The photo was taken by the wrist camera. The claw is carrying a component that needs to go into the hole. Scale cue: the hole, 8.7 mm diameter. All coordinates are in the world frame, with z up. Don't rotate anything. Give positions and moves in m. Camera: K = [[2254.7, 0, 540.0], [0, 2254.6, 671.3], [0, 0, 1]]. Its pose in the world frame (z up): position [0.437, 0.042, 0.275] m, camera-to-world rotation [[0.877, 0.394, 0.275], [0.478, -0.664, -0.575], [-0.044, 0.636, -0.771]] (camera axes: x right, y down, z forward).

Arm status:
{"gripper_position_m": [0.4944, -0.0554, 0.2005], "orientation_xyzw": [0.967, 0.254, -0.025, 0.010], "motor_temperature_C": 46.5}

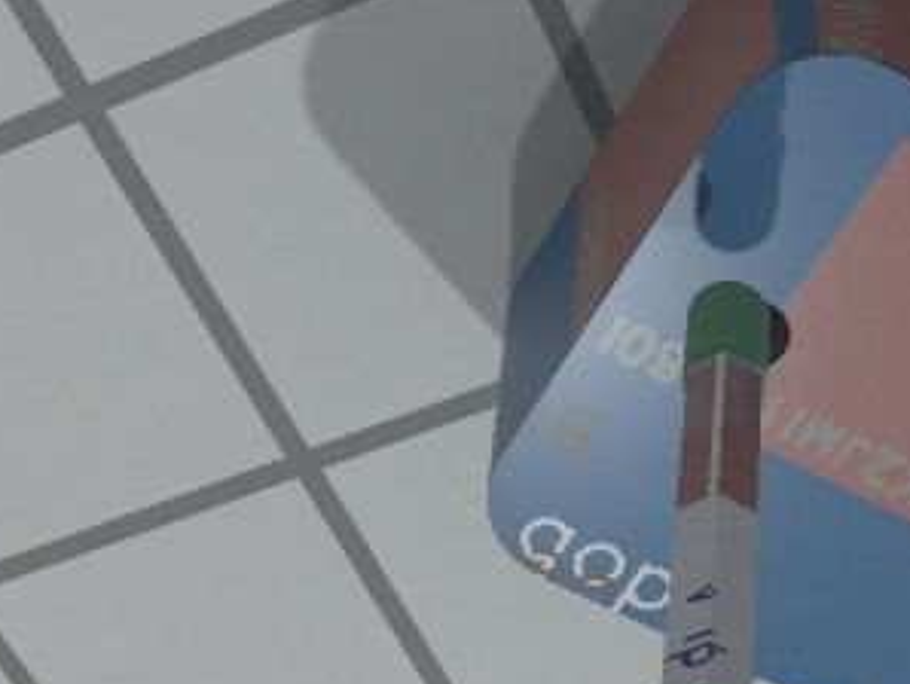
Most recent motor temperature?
46.5 C

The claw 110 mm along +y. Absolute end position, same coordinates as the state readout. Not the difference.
[0.4944, 0.0546, 0.2005]

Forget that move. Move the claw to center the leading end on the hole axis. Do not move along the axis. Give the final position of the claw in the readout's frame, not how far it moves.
[0.5006, -0.0611, 0.2005]
